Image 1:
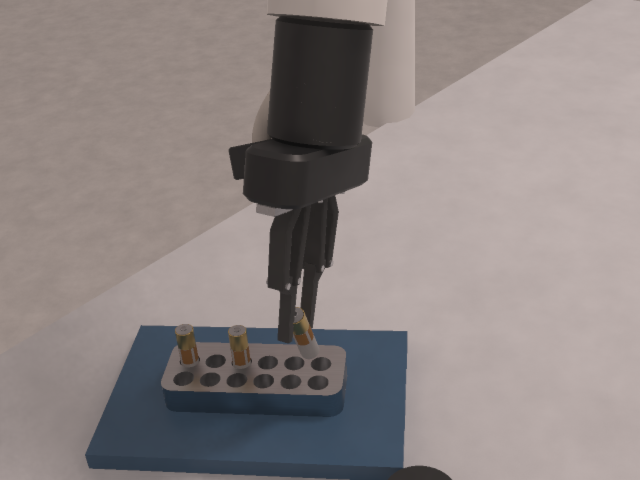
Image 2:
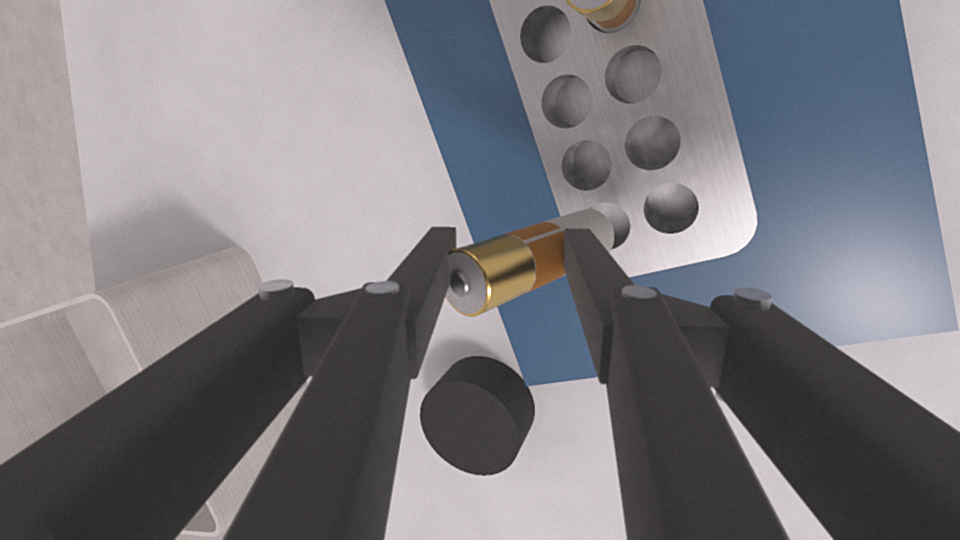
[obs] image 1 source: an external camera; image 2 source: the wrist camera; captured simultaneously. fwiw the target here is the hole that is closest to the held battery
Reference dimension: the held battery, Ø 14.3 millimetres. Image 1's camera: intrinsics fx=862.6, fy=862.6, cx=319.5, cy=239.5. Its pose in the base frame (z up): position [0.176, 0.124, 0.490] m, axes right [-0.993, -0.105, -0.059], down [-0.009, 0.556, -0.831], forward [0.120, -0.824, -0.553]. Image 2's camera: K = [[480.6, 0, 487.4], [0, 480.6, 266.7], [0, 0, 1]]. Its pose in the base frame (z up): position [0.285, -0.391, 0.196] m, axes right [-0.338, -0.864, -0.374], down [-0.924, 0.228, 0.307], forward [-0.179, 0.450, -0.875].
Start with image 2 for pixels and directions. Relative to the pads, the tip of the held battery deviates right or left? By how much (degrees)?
Right, 39°
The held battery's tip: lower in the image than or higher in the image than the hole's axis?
Higher
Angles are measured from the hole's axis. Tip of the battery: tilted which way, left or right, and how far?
20° to the right
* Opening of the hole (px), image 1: [318, 382]
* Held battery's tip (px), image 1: [310, 351]
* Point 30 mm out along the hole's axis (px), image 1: [315, 352]
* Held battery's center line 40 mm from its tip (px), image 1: [297, 322]
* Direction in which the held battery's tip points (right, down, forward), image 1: [0.21, 0.60, 0.77]
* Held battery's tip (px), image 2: [591, 234]
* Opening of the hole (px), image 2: [605, 226]
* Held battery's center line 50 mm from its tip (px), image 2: [462, 283]
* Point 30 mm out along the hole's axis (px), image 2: [587, 252]
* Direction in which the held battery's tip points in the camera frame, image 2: [0.67, -0.25, 0.70]
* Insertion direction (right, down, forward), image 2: [0.37, -0.31, 0.88]
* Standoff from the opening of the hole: 2.94 cm
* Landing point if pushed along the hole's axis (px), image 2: [607, 212]
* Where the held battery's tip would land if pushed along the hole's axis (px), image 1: [312, 380]
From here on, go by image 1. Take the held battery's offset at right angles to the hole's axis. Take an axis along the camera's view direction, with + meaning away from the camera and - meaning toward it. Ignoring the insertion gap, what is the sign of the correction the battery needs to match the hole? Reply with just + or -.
-
